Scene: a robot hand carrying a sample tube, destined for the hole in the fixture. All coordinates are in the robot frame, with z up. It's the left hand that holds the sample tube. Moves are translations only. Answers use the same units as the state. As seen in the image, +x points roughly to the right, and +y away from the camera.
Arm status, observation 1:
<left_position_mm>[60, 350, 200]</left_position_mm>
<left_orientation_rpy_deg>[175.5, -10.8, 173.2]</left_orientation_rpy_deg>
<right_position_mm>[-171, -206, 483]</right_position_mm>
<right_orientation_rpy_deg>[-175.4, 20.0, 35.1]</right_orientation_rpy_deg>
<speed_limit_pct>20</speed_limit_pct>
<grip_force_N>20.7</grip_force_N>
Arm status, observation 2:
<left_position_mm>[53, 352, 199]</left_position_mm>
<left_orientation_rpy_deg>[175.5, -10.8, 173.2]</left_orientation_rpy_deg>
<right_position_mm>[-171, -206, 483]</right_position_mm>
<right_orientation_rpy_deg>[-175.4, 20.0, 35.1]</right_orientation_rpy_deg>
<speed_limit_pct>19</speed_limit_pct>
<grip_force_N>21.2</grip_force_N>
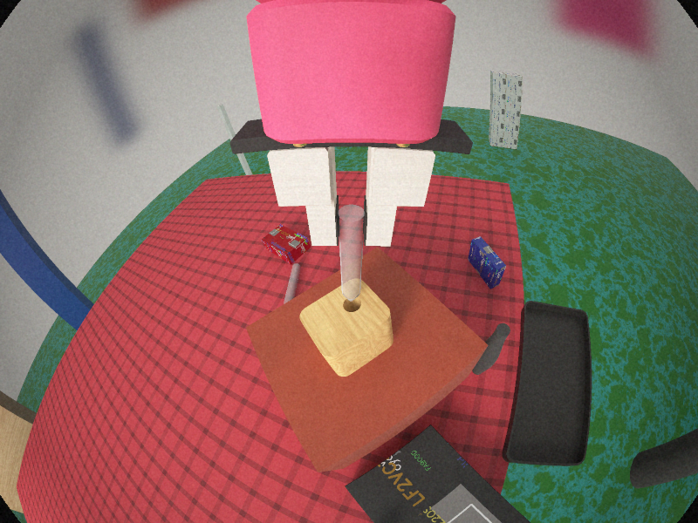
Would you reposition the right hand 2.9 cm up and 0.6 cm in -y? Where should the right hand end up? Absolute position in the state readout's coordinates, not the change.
[-171, -212, 512]
